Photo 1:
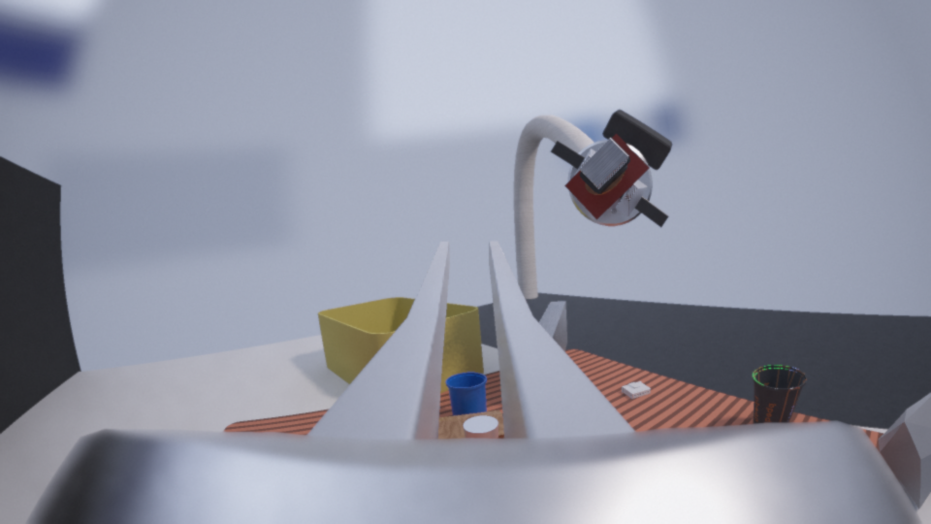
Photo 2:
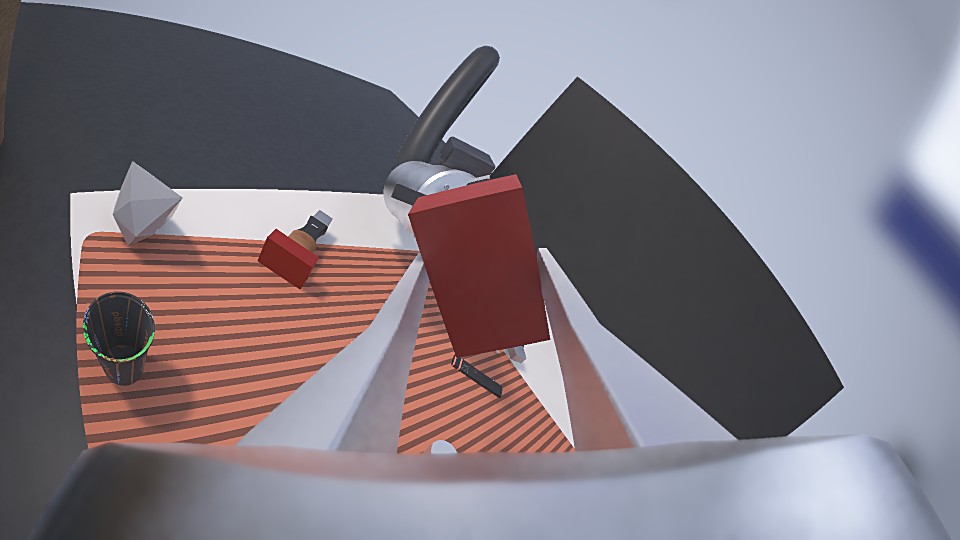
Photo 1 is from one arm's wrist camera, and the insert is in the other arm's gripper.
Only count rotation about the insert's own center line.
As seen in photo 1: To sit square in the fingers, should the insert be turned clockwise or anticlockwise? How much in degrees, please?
Anticlockwise, 13°
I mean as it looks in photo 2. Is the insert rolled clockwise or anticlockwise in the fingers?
Anticlockwise
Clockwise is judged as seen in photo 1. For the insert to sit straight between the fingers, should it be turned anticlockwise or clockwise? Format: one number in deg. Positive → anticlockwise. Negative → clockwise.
13
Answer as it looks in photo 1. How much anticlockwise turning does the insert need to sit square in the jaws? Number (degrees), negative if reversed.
13
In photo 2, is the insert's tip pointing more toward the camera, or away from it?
Away
